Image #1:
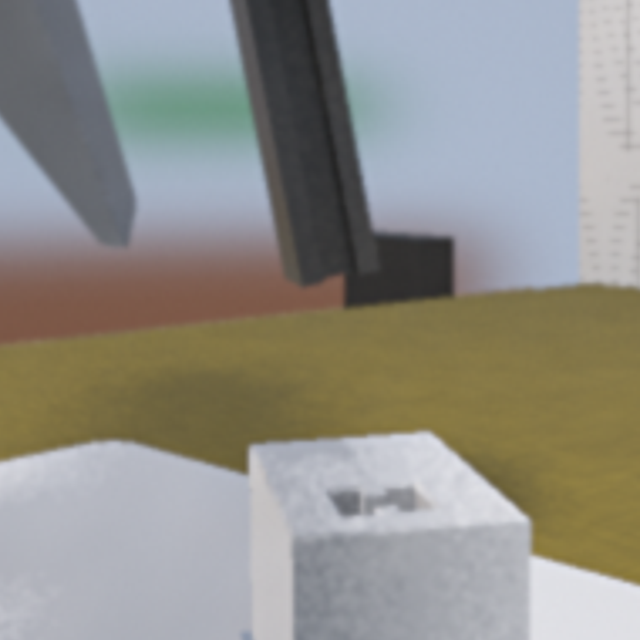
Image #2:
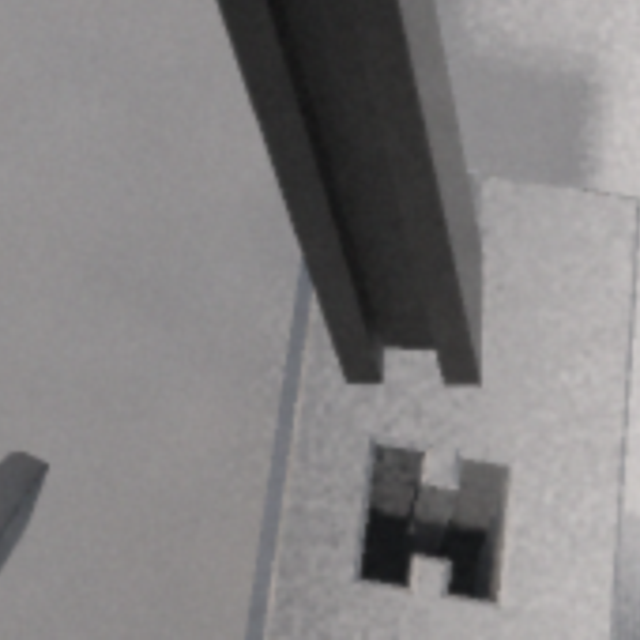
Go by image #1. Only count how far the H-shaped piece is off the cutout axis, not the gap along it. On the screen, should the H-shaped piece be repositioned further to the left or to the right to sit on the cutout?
It should be repositioned further to the right.

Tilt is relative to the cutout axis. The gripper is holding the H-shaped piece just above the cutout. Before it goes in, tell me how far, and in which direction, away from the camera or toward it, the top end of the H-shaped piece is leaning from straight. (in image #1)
3.7 degrees, toward the camera

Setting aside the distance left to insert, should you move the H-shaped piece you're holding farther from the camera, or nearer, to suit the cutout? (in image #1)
Nearer

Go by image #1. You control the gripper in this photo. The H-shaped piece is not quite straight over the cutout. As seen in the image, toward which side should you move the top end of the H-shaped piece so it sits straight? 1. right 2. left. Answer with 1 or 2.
1

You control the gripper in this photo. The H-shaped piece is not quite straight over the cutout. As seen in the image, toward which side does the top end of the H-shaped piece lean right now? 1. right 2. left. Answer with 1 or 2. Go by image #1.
2
